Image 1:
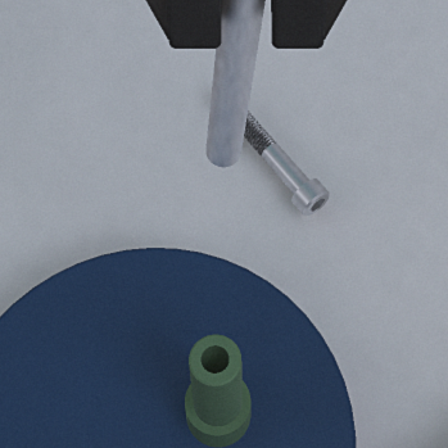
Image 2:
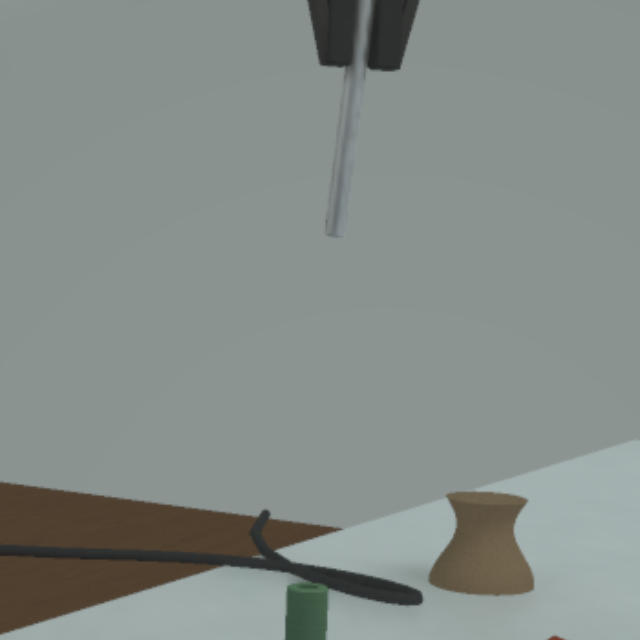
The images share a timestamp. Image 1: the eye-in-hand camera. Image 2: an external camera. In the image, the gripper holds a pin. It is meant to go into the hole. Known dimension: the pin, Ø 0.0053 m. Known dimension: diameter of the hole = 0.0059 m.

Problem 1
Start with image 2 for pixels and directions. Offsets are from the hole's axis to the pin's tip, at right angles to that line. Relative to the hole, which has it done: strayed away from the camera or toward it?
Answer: away

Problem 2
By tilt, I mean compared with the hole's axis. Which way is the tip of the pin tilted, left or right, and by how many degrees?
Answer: Left, 4.9 degrees

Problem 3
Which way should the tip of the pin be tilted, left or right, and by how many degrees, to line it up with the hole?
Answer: Right, 4.9 degrees

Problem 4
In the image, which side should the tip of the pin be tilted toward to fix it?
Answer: Right

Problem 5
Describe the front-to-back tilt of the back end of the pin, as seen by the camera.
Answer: Leaning toward the camera

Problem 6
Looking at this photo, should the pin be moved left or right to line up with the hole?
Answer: It should be moved left.
